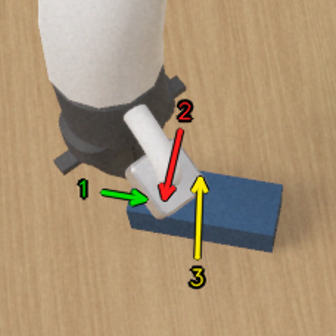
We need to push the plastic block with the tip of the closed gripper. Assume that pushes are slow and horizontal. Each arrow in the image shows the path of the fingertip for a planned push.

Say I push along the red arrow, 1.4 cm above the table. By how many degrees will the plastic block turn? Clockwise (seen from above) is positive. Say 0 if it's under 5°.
-28
